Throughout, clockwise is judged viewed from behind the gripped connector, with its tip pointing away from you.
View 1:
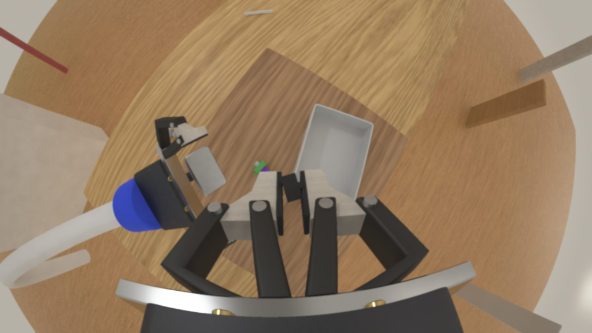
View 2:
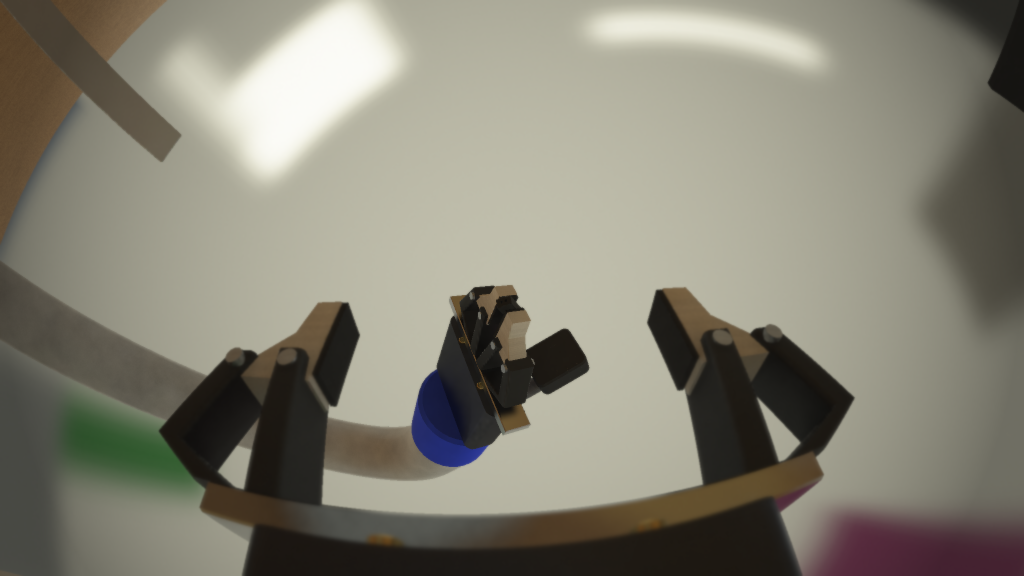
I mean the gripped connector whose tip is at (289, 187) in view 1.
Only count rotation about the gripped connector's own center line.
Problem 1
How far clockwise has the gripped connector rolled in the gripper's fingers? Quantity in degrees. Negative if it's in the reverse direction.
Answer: -14
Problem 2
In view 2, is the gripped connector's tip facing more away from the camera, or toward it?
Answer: Toward
